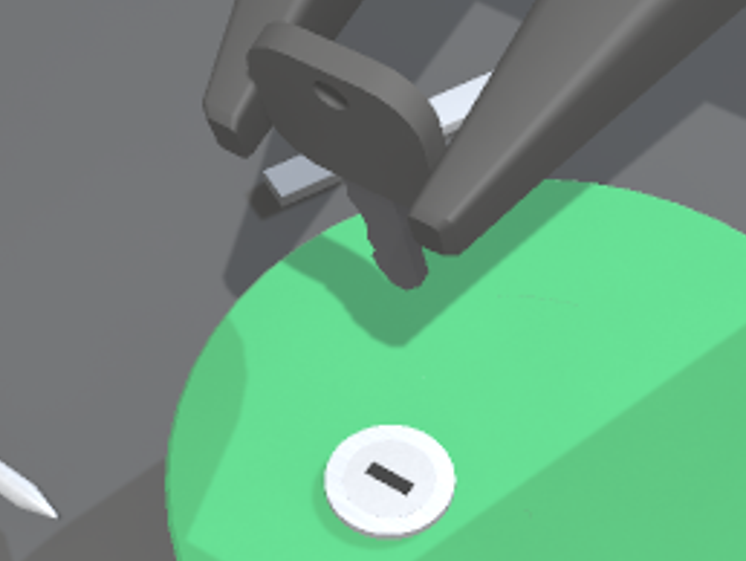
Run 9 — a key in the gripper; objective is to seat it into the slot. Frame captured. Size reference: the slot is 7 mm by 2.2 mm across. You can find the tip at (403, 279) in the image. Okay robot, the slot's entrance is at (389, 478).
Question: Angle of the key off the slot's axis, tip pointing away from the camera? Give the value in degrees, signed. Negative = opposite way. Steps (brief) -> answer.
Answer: Tip at (403, 279)
30 mm back along its center line: (356, 136)
If it were straight, that would be at (404, 83)
The difference has a component of 44.9 px nearer to the camera
At about 7.4 px/mm, that's 44.9 / 7.4 = 6.1 mm
Its upper end leans asin(6.1 / 30) = 12° that way, so its tip points further from the camera
=> +12
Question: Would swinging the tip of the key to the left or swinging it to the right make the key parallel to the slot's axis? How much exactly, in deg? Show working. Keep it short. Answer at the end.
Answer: Tip at (403, 279)
30 mm back along its center line: (356, 136)
If it were straight, that would be at (404, 83)
The difference has a component of 47.6 px to the left
At about 9.98 px/mm, that's 47.6 / 9.98 = 4.8 mm
Its upper end leans asin(4.8 / 30) = 9° that way, so its tip points to the right
=> 9 degrees left
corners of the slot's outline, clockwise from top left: (373, 461), (415, 484), (406, 496), (364, 472)
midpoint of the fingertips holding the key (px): (324, 186)
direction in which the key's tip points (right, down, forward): [0.20, 0.25, 0.95]
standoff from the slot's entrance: 40.0 mm
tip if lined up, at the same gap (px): (387, 287)
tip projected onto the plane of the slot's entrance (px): (403, 471)
